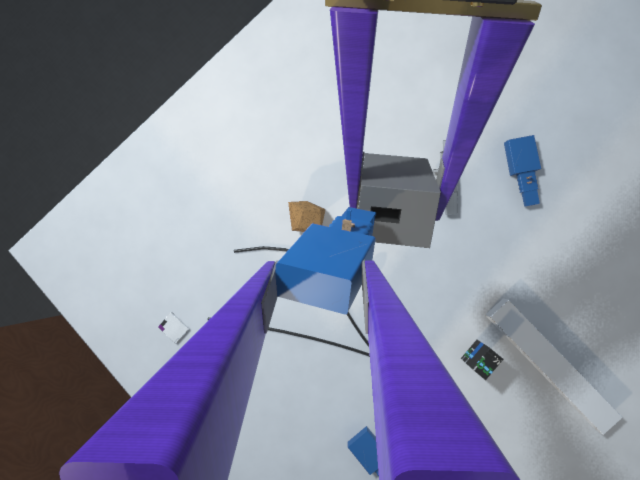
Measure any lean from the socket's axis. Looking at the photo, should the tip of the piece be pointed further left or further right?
It should be pointed further left.
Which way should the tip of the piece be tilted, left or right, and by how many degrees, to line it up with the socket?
Left, 12 degrees
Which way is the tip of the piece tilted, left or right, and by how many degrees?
Right, 12 degrees
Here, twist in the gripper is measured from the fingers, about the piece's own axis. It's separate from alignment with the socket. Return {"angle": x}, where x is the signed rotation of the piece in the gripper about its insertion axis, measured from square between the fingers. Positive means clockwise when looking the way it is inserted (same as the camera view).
{"angle": 7}
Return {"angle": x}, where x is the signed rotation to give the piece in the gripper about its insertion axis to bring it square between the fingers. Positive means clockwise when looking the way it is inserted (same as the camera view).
{"angle": -7}
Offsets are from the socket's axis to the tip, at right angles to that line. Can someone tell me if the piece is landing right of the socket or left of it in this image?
It's landing left of it.
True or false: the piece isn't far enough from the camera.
True
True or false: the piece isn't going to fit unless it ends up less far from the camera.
False
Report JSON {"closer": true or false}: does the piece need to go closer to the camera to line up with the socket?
{"closer": false}
